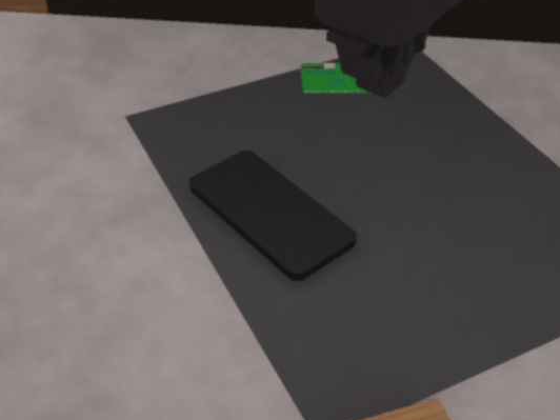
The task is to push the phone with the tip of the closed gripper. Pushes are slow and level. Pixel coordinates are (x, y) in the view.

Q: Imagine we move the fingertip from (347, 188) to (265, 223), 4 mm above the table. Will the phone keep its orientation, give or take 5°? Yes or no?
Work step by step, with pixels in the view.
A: In the view, it goes mostly left.
The center of mass is at (269, 210).
The push's line passes below the center of mass.
Pushing left, below the center of mass, turns it clockwise.
Answer: No
